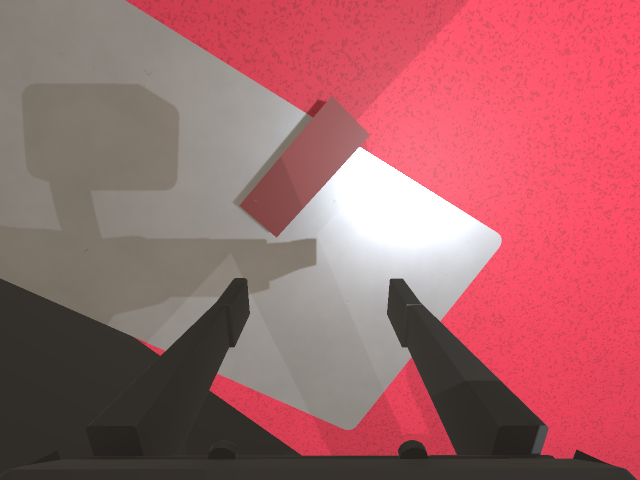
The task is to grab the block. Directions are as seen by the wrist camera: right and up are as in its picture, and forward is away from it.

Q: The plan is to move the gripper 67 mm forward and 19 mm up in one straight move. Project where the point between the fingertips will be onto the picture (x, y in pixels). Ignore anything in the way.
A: (318, 251)

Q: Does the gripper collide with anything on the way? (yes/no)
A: no

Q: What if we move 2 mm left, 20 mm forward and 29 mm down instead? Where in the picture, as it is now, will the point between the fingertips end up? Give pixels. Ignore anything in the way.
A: (315, 339)

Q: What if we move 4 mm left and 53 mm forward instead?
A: (313, 280)

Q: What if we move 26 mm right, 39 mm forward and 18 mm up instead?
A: (360, 255)

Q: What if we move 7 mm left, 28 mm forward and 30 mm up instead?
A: (306, 236)
